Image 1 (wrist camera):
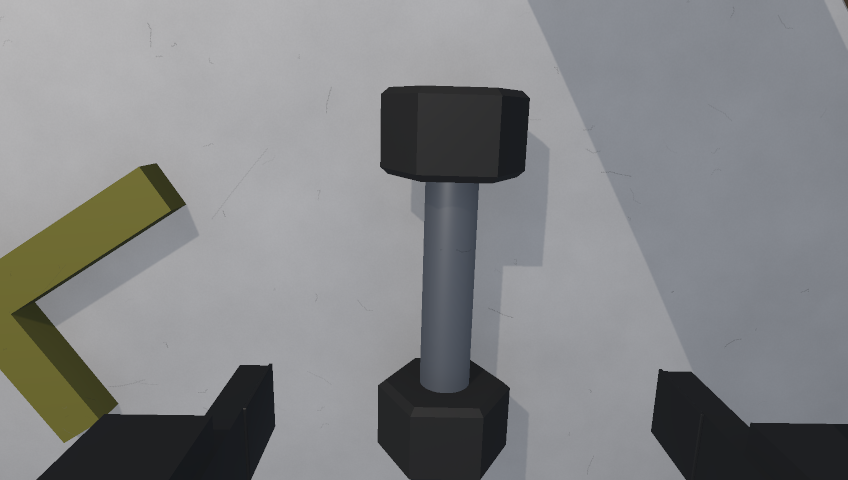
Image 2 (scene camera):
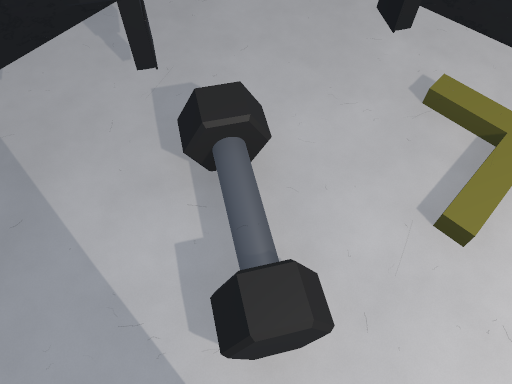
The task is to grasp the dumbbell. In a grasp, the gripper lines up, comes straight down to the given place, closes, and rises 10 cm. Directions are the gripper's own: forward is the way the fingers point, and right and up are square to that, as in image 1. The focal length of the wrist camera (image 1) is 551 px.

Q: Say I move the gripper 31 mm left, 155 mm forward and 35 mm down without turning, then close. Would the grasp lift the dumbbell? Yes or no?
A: No

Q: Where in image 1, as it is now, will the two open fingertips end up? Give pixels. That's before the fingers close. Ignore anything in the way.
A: (295, 297) and (449, 300)

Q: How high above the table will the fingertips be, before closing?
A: 22 mm

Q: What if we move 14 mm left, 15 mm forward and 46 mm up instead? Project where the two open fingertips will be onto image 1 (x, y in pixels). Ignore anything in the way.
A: (215, 147) and (582, 155)
